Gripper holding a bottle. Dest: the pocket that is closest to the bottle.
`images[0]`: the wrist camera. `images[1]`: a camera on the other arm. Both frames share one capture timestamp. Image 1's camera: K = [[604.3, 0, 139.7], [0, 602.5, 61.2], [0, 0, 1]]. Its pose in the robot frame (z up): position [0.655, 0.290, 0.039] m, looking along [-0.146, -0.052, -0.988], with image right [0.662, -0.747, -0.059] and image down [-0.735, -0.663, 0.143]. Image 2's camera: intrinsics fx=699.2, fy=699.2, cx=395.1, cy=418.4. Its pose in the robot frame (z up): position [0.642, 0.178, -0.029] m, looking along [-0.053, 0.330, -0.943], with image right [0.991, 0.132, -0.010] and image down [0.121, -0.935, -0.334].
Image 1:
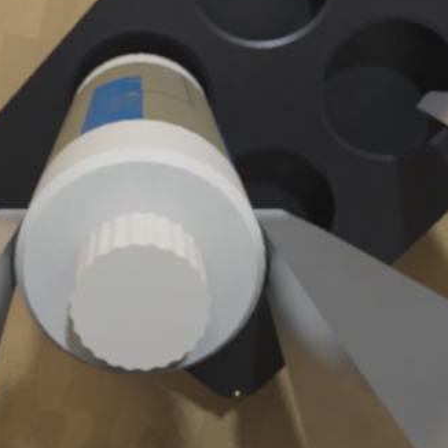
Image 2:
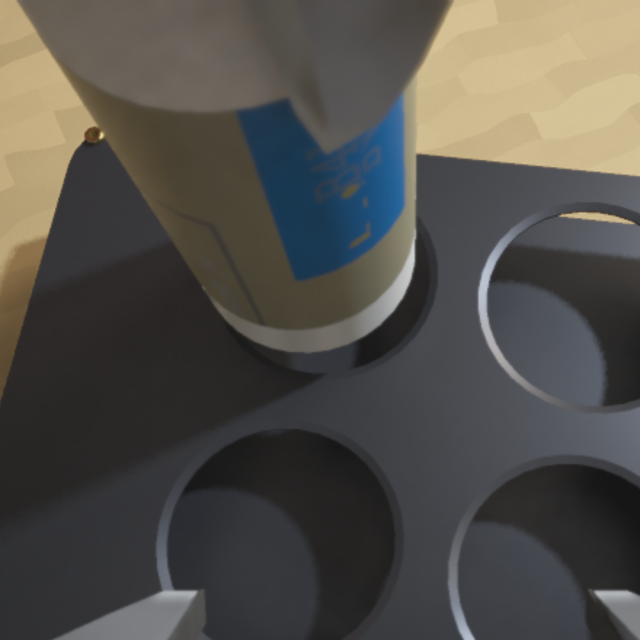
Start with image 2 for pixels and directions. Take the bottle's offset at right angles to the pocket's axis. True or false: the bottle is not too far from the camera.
True
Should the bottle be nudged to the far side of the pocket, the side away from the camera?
Yes
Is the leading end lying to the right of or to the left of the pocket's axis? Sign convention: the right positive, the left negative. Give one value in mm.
-3
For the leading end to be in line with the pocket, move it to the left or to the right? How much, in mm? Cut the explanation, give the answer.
Right, 3 mm
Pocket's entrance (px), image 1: (140, 104)
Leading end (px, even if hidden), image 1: (140, 121)
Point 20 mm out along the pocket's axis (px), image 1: (140, 120)
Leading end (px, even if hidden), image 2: (309, 256)
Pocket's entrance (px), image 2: (325, 273)
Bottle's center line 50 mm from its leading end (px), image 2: (267, 109)
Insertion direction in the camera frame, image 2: [0.02, 0.26, 0.97]
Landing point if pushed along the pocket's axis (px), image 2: (315, 278)
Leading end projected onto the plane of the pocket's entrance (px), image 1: (140, 112)
